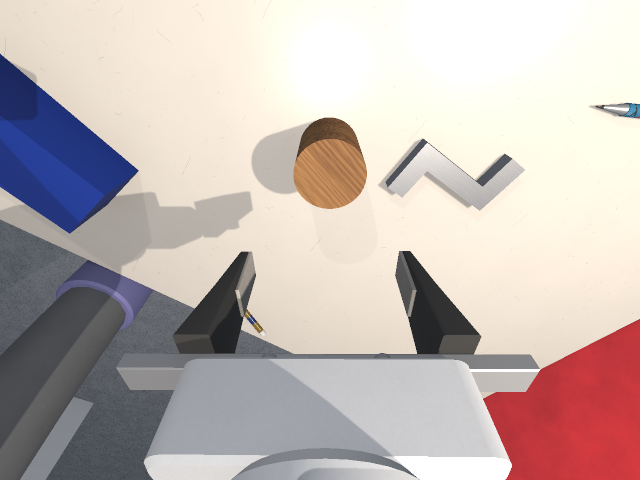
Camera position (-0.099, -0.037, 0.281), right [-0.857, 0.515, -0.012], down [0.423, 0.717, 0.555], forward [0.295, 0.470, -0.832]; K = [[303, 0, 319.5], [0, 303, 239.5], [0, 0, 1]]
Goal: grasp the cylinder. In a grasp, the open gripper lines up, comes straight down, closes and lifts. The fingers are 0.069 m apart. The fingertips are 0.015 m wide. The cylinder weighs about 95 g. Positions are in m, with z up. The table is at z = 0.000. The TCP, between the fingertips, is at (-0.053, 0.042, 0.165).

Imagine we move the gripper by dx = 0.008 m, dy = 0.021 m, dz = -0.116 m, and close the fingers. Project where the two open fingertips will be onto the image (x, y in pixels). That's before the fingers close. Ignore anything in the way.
(288, 199) and (370, 198)

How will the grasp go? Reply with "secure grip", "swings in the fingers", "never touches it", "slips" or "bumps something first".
slips

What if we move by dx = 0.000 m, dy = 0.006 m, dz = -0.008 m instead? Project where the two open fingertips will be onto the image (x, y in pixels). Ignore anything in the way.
(264, 262) and (398, 261)

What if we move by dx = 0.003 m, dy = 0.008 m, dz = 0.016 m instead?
(252, 298) and (403, 298)

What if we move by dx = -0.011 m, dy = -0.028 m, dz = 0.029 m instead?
(213, 248) and (410, 247)

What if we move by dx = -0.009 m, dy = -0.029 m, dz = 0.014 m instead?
(219, 225) and (396, 224)

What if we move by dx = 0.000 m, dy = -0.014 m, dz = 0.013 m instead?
(228, 260) and (389, 260)

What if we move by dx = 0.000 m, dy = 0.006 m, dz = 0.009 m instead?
(257, 283) and (405, 283)

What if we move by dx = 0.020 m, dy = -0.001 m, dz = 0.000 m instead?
(221, 278) and (358, 278)

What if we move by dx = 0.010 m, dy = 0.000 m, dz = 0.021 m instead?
(226, 302) and (383, 302)
